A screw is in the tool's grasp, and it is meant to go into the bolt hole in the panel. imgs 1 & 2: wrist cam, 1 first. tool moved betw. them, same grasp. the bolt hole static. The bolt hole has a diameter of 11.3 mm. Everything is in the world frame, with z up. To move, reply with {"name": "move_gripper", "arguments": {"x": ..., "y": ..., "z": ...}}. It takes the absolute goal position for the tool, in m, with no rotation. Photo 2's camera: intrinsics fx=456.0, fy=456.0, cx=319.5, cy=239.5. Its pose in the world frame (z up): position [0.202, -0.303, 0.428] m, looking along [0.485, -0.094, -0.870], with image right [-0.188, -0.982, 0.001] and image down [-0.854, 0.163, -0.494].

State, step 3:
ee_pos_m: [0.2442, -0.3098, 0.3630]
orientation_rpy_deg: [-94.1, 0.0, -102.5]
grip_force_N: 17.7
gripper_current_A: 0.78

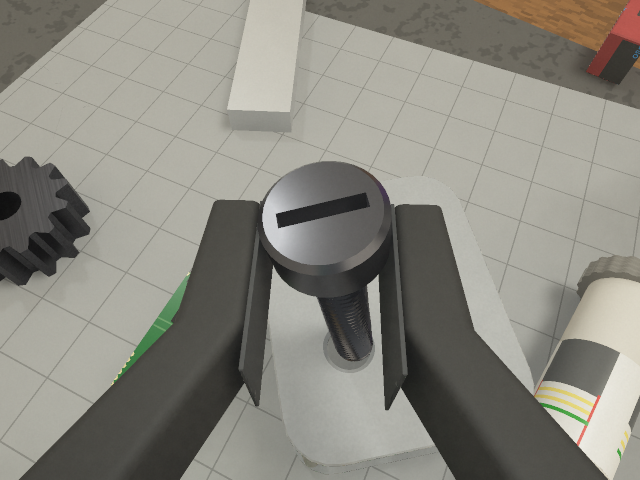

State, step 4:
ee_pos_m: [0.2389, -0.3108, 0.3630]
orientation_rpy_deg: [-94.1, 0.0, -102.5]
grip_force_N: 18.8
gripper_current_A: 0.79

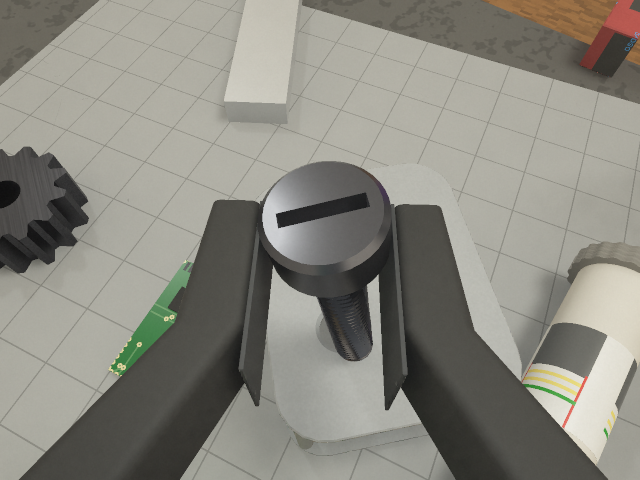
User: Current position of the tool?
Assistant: [0.2389, -0.3108, 0.3630]
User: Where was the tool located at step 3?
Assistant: [0.2442, -0.3098, 0.3630]
